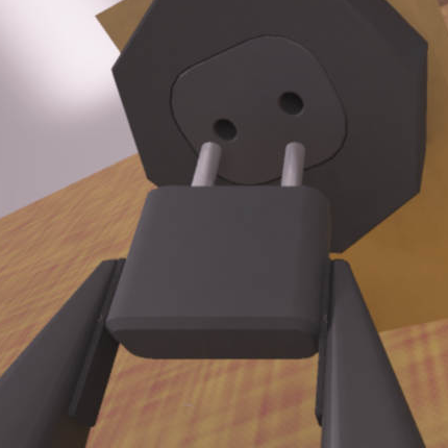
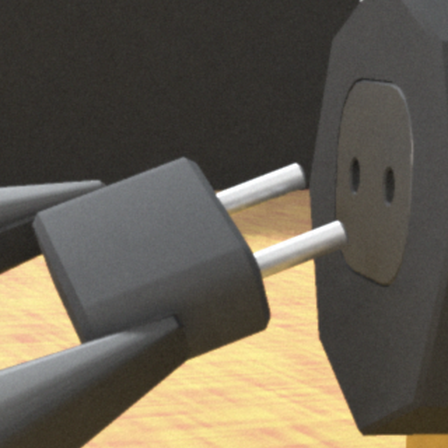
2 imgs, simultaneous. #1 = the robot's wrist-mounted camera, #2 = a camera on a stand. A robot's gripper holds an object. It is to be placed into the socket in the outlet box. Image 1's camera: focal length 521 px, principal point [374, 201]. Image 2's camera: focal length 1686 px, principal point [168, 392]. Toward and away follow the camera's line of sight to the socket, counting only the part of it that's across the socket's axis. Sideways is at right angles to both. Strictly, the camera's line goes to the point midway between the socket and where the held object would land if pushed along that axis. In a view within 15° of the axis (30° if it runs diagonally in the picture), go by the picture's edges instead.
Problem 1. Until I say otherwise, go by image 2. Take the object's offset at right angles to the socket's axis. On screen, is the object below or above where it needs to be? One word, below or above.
below

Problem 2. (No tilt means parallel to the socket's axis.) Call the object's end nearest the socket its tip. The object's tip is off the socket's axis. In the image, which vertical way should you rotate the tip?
Down

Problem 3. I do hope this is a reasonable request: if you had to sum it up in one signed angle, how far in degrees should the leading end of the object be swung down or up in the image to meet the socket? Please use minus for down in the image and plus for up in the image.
-21.1°

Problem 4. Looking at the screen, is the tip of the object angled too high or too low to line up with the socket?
Too high

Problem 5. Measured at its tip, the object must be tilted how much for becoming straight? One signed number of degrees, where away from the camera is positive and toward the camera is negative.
+2.8°

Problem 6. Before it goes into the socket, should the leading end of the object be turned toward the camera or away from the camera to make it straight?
away
